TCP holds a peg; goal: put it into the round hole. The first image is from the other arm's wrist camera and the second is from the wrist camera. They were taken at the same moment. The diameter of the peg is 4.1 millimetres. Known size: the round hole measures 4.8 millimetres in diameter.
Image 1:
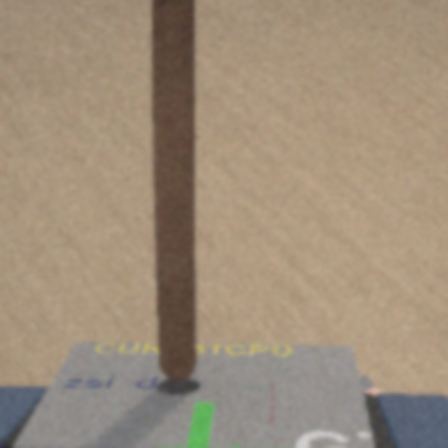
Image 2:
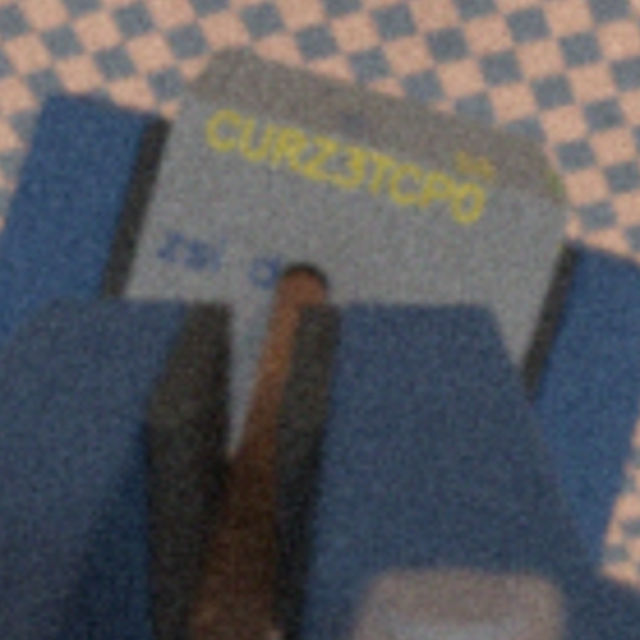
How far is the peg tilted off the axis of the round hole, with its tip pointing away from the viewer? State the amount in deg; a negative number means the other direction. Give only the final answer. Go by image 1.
0.0
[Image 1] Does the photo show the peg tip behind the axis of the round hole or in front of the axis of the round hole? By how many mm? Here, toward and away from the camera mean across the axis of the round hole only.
0.0 mm
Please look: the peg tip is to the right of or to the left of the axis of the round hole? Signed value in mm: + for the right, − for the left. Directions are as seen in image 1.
0.0
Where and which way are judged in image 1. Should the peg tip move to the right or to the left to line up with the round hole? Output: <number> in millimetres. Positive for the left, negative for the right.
0.0
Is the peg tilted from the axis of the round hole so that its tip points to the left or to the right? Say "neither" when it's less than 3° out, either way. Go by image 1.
neither
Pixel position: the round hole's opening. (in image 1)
(178, 386)
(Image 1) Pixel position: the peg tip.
(178, 379)
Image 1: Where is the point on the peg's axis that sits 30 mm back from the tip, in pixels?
(173, 93)
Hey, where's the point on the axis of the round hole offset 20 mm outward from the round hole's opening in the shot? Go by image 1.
(174, 201)
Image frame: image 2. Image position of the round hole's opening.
(301, 289)
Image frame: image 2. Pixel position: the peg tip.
(301, 291)
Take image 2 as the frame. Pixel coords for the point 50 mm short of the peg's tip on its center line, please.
(254, 523)
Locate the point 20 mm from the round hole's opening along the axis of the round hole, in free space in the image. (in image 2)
(287, 360)
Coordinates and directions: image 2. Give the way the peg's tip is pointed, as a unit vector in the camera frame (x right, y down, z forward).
[0.01, -0.34, 0.94]
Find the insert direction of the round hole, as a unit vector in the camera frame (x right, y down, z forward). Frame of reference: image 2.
[0.01, -0.34, 0.94]
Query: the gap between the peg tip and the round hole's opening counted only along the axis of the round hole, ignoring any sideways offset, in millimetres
0.8 mm
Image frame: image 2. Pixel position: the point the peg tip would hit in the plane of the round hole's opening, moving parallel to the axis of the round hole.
(301, 289)
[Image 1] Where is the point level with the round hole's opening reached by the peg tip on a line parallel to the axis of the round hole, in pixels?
(178, 386)
